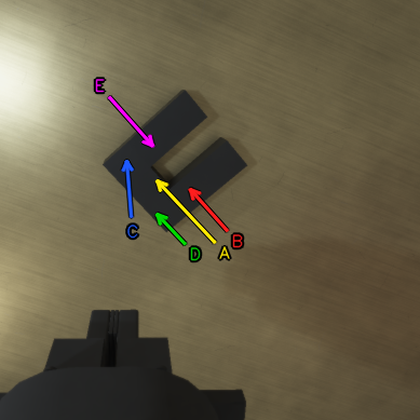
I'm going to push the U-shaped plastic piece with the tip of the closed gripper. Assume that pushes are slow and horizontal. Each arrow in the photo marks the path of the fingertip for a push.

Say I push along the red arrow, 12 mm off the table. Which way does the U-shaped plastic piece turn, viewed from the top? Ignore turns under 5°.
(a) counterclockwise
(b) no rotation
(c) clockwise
b
